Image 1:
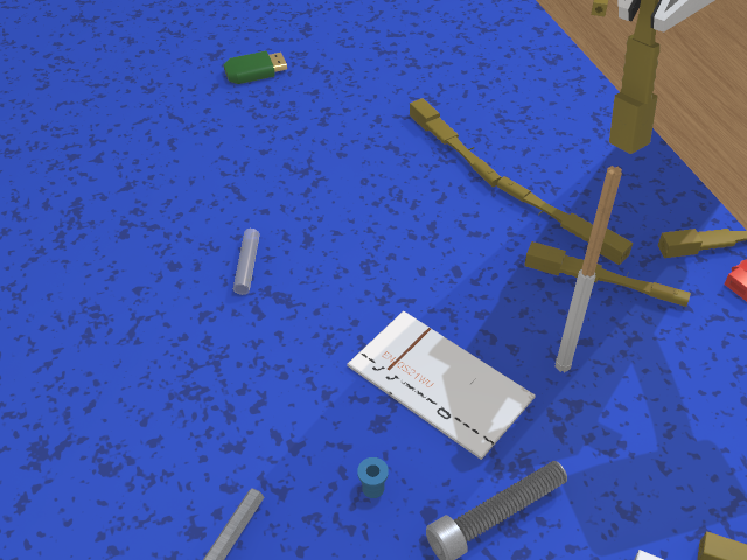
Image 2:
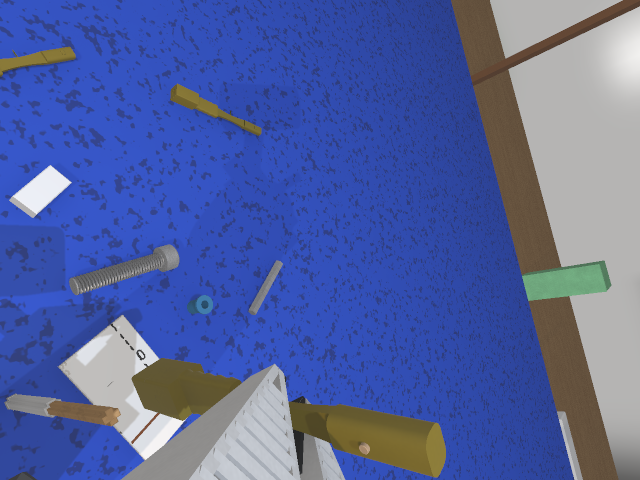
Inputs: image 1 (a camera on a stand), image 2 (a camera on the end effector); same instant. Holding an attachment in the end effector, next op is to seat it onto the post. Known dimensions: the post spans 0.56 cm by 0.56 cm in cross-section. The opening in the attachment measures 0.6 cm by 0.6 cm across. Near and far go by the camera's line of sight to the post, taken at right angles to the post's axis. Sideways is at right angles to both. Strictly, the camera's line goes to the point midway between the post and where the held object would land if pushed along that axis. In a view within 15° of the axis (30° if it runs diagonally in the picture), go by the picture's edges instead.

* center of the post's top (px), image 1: (615, 169)
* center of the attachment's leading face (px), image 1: (629, 143)
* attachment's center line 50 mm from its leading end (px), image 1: (646, 21)
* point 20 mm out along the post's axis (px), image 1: (625, 131)
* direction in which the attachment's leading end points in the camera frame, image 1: [0.08, 0.73, 0.67]
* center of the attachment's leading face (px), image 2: (153, 382)
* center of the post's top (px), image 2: (112, 416)
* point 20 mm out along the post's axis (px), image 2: (138, 420)
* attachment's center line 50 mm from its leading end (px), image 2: (262, 408)
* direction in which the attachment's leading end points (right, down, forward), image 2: [-0.77, 0.10, 0.63]
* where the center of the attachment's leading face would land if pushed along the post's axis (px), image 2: (122, 382)
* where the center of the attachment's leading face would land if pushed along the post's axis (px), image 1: (617, 188)

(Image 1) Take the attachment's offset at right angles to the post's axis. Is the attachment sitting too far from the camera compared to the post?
No

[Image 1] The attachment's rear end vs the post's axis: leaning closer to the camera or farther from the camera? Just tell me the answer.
farther

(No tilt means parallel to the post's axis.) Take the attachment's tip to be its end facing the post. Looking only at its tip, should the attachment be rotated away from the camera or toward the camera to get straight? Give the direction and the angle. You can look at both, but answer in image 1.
Away from the camera, 4°

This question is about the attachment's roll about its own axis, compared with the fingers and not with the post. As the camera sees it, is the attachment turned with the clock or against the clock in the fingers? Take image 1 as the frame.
with

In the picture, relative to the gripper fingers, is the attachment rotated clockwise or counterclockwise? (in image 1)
It's rotated clockwise.

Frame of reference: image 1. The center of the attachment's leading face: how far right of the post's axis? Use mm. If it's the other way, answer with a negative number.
+2.7

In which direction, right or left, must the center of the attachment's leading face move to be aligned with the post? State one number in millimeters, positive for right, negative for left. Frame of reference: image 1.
-2.7

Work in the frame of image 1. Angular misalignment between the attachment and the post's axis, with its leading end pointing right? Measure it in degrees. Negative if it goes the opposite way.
+6

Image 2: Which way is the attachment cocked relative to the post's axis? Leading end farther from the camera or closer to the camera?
closer
